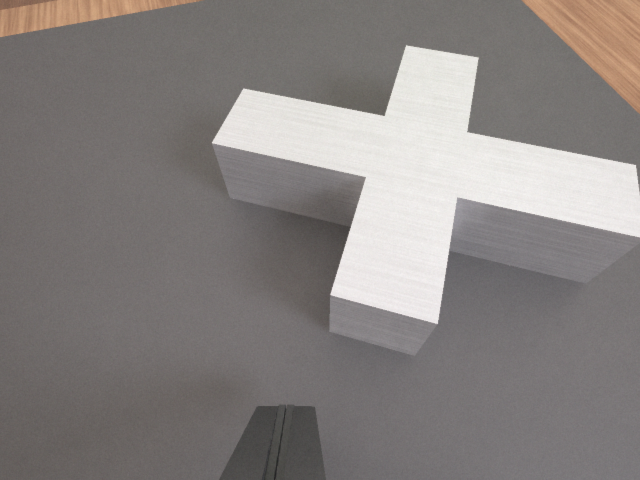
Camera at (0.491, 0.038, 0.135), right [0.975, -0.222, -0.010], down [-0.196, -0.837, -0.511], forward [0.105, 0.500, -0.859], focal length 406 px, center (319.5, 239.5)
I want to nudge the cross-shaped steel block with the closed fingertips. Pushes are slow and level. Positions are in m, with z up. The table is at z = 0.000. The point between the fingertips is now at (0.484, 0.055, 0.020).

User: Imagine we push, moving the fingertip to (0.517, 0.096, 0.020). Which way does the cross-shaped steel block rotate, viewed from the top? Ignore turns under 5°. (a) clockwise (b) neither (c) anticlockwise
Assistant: b

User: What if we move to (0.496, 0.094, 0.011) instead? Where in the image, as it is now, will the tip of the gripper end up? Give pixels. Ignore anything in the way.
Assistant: (300, 287)
